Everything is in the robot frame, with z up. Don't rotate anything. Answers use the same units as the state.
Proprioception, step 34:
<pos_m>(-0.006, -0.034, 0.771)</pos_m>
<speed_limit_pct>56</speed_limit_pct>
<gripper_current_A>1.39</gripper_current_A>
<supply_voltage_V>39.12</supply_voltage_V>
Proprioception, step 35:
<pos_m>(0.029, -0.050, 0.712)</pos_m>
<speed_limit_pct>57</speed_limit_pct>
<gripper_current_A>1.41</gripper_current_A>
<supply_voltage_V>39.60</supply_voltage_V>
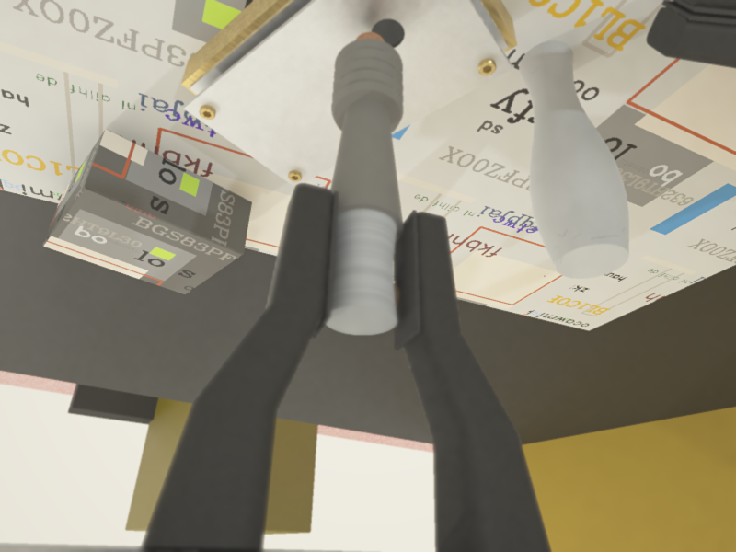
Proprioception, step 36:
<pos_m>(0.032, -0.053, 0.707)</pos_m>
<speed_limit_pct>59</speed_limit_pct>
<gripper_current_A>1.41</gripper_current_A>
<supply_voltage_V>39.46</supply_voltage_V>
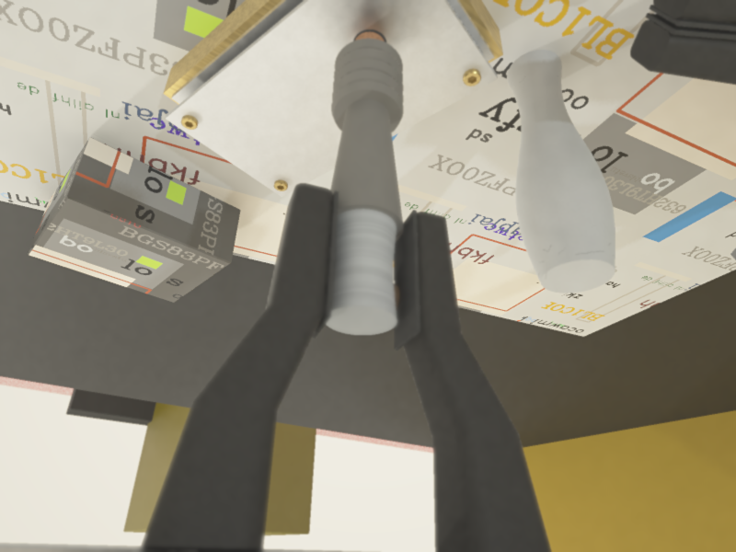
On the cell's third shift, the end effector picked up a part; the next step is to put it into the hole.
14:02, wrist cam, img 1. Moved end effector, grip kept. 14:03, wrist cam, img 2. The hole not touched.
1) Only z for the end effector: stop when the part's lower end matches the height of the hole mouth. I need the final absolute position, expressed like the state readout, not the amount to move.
(0.032, -0.053, 0.707)
